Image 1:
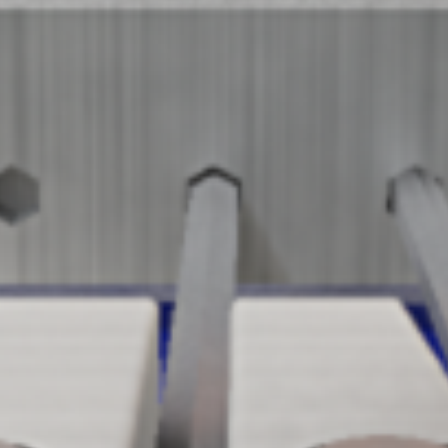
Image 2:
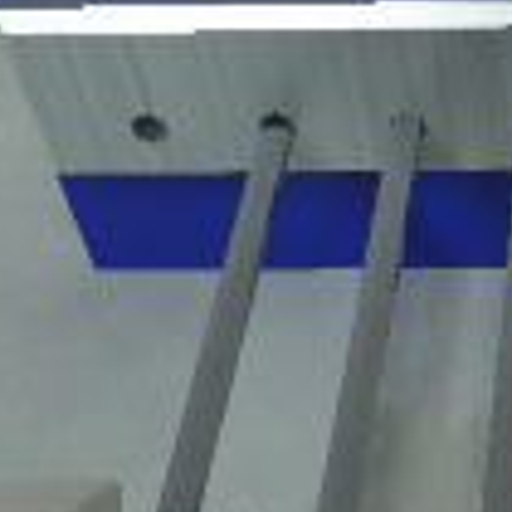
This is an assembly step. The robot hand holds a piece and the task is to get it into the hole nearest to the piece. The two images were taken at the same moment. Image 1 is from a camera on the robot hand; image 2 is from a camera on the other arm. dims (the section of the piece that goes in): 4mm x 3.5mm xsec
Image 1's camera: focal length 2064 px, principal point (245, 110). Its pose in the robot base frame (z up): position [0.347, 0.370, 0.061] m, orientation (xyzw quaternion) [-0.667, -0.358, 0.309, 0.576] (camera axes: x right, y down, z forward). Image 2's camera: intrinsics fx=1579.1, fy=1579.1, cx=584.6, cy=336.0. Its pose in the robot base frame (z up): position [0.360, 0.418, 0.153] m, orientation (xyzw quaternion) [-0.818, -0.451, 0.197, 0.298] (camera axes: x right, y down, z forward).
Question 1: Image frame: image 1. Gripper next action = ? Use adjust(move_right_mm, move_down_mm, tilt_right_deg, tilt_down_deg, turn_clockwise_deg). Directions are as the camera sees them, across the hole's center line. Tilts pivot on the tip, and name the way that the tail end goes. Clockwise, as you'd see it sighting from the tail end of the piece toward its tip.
adjust(-0.1, 0.1, 0, 0, 0)
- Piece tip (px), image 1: (214, 199)
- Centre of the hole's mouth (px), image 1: (213, 195)
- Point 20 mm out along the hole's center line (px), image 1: (208, 251)
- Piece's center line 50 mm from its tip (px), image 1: (200, 379)
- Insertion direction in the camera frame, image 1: [0.00, -0.15, 0.99]
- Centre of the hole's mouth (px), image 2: (278, 127)
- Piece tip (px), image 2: (276, 137)
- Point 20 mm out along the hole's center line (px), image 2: (247, 245)
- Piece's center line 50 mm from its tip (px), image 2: (188, 475)
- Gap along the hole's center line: 1.8 mm
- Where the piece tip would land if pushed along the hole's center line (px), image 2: (279, 127)
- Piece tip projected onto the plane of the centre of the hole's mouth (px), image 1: (214, 195)
